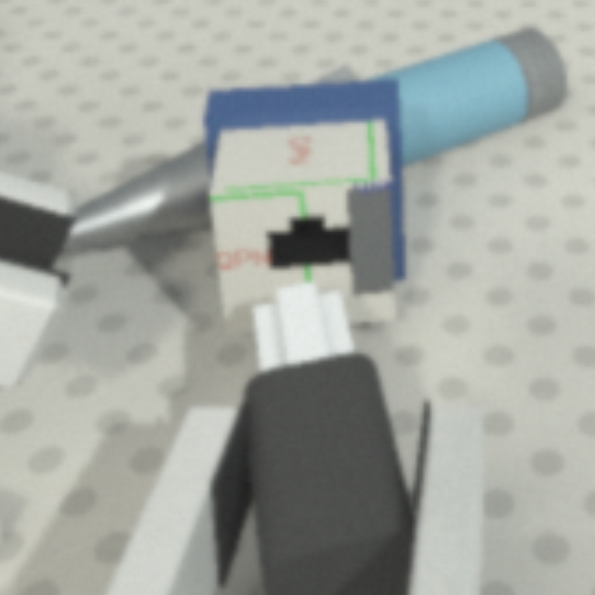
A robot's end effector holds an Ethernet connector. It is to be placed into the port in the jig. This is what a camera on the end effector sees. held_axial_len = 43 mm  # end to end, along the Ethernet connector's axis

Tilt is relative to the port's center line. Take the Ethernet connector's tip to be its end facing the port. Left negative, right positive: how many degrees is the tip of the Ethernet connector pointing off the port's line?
-8°
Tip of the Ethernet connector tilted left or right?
Left
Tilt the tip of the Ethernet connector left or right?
Right
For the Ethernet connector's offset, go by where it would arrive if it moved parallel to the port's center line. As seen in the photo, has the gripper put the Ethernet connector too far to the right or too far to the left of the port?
It has put it too far to the left.
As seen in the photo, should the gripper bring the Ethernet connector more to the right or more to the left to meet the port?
It should bring it more to the right.
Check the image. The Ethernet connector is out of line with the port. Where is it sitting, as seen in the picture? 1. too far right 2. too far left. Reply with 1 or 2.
2
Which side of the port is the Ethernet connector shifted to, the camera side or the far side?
The far side, 3.3 mm.
